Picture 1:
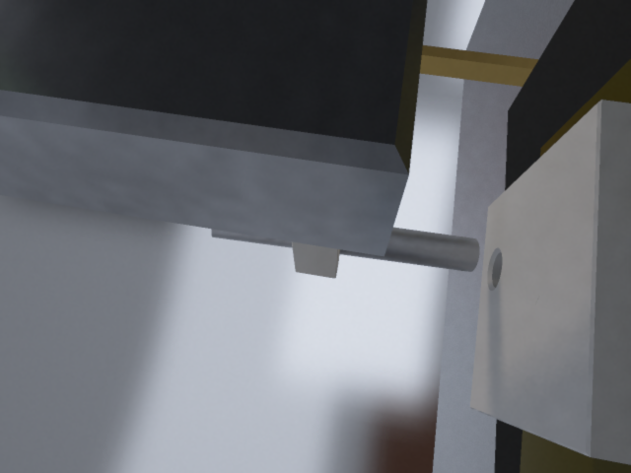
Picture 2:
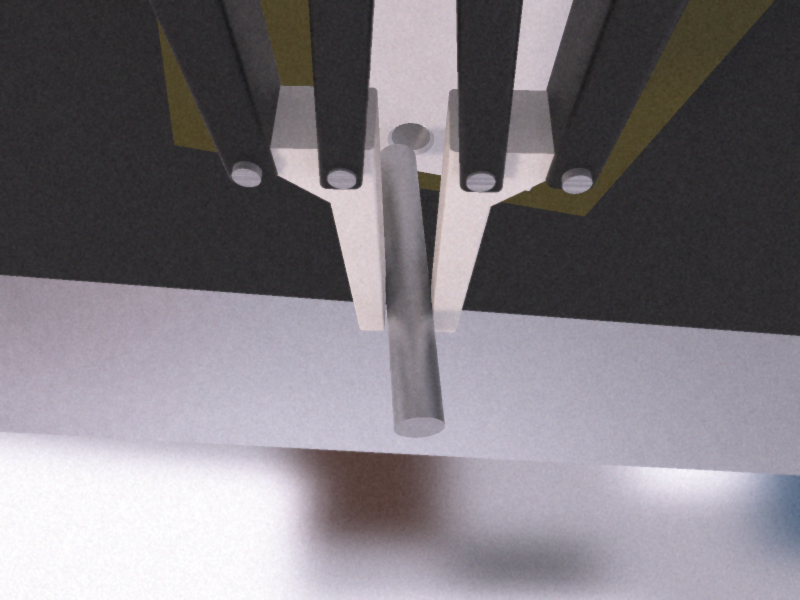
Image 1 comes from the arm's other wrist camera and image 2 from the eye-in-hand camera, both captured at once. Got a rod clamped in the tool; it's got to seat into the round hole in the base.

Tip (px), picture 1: x=472, y=255
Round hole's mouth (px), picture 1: x=494, y=269
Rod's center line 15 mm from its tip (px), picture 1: x=428, y=249
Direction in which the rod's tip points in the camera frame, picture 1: [0.99, 0.14, 0.07]
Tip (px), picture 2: x=397, y=158
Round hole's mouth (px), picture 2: x=410, y=140
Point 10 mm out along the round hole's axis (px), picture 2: x=410, y=165
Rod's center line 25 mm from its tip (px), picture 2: x=402, y=221
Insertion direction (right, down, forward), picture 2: [0.03, -0.88, 0.47]
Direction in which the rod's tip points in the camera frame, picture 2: [-0.06, -0.82, 0.57]
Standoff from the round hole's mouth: 7.2 mm
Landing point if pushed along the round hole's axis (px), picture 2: x=397, y=140
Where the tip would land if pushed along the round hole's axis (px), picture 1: x=494, y=258
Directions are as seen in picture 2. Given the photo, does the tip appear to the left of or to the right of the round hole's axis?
Left
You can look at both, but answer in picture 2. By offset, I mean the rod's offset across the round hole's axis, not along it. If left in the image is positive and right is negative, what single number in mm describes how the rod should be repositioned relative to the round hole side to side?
-4.0 mm
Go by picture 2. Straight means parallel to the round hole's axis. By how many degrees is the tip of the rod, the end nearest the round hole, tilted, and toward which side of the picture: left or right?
4.9° to the left
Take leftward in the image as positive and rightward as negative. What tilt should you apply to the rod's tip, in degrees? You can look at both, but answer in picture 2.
-4.9°
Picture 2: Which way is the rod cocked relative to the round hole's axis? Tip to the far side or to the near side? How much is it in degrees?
6.9° to the far side
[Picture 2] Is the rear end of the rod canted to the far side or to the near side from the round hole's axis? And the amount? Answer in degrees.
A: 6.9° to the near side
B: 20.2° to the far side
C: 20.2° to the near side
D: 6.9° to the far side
A
